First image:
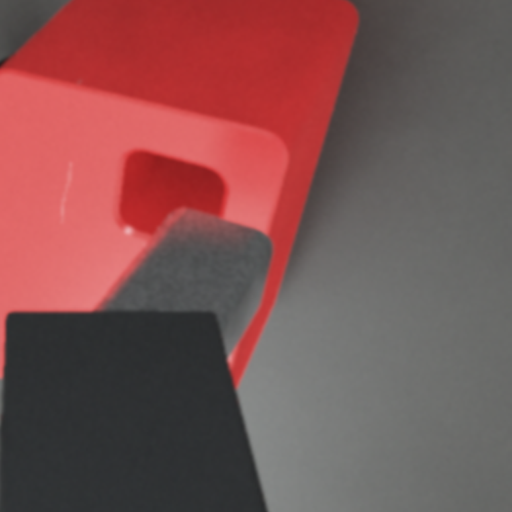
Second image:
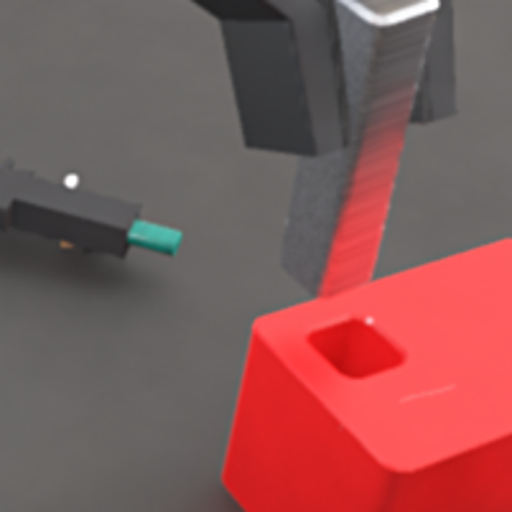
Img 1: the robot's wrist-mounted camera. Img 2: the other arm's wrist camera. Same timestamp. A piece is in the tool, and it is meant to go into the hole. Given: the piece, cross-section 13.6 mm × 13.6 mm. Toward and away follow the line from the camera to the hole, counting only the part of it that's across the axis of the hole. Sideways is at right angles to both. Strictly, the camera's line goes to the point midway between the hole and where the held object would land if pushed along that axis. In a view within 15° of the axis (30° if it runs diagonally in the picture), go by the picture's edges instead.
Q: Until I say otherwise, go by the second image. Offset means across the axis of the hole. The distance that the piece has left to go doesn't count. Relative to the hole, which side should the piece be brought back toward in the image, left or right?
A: Right
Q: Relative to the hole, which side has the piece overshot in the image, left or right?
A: Left
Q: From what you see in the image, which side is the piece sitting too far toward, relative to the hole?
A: The left
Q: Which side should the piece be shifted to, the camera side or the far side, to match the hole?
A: The camera side, 5 mm.
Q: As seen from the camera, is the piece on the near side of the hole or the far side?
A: far
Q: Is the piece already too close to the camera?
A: No
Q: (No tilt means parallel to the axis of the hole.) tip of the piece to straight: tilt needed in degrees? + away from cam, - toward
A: -5.5°
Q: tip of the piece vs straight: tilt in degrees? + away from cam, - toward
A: +5.5°
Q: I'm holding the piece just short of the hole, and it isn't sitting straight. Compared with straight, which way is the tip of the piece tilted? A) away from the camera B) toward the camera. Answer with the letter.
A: A
